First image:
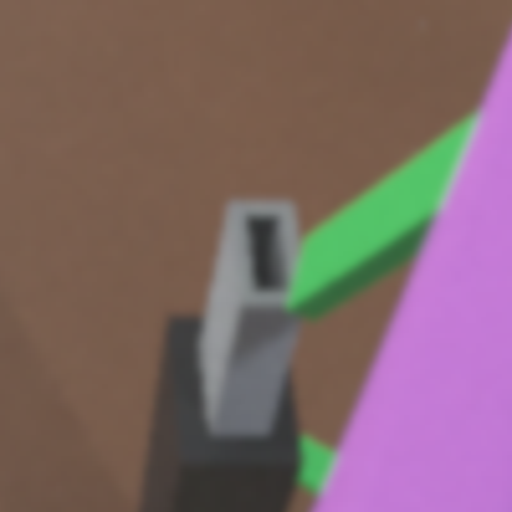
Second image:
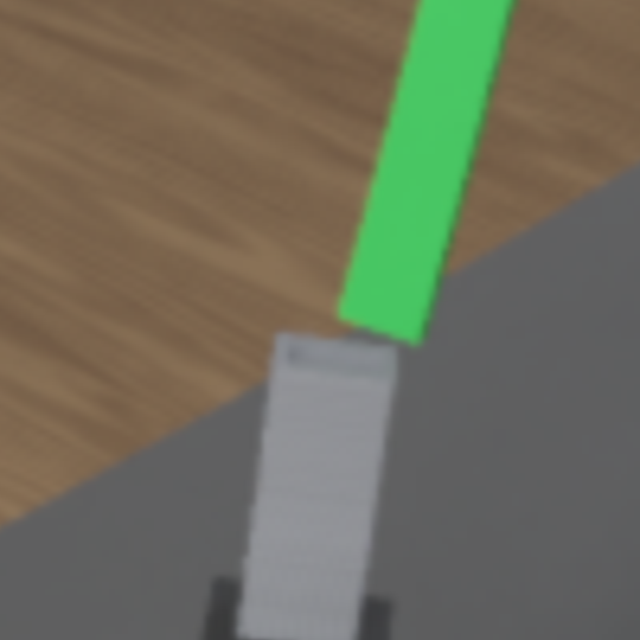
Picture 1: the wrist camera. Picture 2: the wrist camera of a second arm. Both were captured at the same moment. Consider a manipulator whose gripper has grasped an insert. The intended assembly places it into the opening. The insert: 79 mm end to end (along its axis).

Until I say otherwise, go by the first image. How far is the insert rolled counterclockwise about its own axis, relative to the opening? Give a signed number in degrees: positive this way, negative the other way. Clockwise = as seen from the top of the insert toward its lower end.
-18
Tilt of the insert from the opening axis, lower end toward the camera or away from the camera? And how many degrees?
away, 2°
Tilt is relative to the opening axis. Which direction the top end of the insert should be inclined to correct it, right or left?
It should be inclined to the left.
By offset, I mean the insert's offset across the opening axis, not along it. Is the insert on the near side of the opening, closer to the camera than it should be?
Yes
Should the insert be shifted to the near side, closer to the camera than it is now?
No
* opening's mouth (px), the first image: (267, 252)
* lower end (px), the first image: (309, 280)
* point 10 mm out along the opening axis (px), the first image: (279, 202)
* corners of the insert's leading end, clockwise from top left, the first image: (305, 238), (331, 251), (313, 322), (286, 309)
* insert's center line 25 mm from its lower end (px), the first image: (441, 190)
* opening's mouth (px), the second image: (335, 357)
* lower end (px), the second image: (381, 328)
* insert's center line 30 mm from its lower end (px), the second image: (459, 38)
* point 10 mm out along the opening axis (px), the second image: (346, 269)
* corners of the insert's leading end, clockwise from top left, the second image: (337, 316), (346, 313), (425, 339), (417, 343)
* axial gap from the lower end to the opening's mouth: 0.0019 m
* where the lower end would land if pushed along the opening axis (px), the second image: (379, 344)
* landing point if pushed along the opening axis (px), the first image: (306, 289)
